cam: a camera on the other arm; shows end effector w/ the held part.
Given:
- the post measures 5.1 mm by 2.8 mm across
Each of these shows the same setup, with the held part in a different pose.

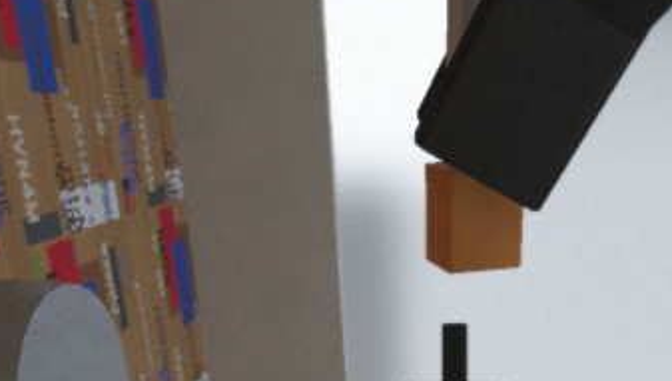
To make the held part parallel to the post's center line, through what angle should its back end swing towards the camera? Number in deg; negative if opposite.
+8
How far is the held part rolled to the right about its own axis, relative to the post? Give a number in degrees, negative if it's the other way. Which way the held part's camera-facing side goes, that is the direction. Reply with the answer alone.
+23
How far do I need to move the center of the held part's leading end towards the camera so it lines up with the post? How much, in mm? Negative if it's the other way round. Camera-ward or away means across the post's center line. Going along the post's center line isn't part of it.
-0.1

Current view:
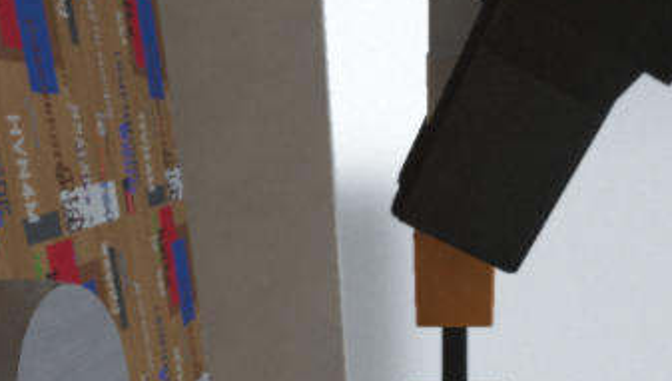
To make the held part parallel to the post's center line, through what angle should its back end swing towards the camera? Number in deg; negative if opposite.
0
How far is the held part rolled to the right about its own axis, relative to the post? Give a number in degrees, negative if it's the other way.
0
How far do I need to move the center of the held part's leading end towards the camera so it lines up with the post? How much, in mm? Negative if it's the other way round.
0.0

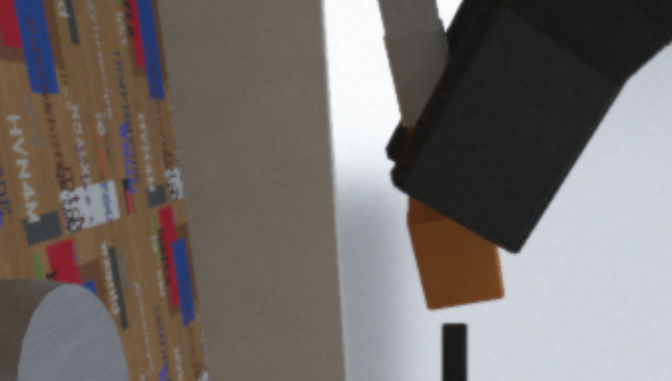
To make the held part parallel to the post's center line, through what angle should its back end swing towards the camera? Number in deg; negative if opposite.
-8
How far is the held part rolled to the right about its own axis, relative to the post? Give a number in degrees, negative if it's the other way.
0
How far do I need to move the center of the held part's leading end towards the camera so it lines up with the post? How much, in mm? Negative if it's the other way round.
+0.1

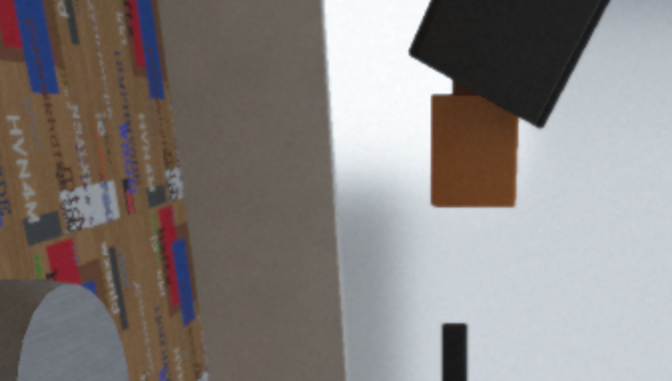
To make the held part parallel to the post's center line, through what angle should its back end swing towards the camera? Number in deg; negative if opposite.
+9
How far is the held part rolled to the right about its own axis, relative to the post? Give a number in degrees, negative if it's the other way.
0
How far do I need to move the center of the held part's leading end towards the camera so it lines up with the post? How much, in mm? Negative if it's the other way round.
+0.1
